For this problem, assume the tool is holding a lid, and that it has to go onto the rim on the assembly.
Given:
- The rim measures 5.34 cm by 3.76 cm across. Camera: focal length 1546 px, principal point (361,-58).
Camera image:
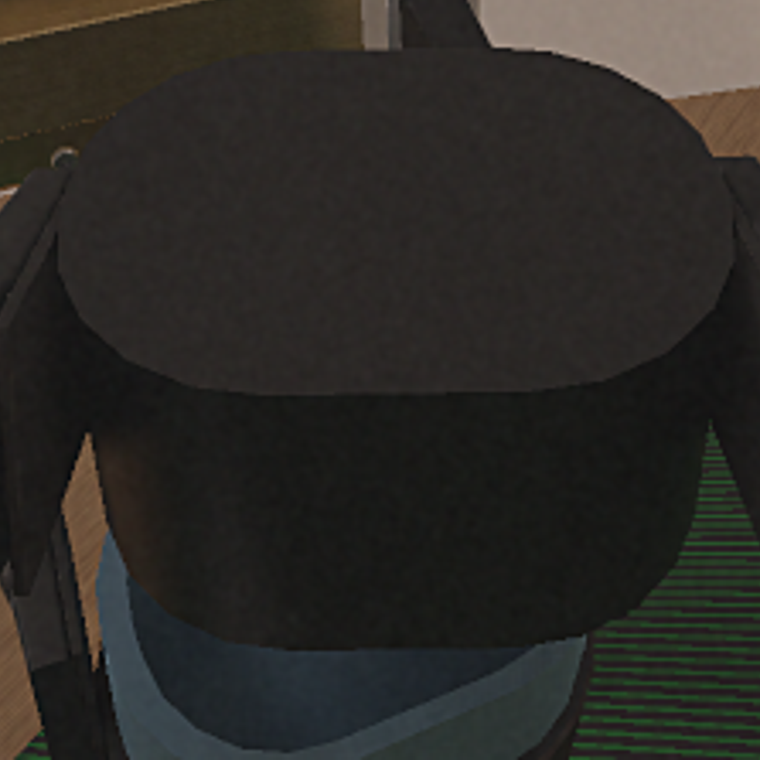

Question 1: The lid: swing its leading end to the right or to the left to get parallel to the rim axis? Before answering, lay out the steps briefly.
Leading end at (398,451)
30 mm back along its center line: (394,236)
If it were straight, that would be at (413,269)
The difference has a component of 21.0 px to the left
At about 11.34 px/mm, that's 21.0 / 11.34 = 1.9 mm
Its tail end leans asin(1.9 / 30) = 4° that way, so its leading end points to the right
Answer: left
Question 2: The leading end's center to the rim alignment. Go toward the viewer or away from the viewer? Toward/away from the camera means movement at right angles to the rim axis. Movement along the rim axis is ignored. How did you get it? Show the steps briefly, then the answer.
Leading end at (398,451), rim at (353,555)
Gap along the axis ≈ 15.3 mm
Pushed straight on, it lands at (392,527)
Its miss has a component of 30.6 px away from the viewer
Scale that way ≈ 8.99 px/mm
Offset = 30.6 / 8.99 = 3.4 mm
Answer: toward
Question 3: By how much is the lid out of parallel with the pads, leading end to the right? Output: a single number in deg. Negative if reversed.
0
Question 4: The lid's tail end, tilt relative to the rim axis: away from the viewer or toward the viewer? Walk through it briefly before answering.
If it were straight, the lid would be seen about 30° from end-on
It's seen about 38° from end-on
Its tail end leans 38 - 30 = 8° away from the viewer, so its leading end points toward the viewer
Answer: away
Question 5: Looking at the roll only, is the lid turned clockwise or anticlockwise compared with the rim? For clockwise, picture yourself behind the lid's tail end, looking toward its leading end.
clockwise
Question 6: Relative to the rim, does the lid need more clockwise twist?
No.
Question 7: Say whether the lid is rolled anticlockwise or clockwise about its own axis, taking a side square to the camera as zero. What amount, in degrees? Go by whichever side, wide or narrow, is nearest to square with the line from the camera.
0°
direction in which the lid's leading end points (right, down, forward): [0.03, 0.83, 0.56]
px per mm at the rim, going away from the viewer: 9.1
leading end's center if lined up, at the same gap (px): (356,480)
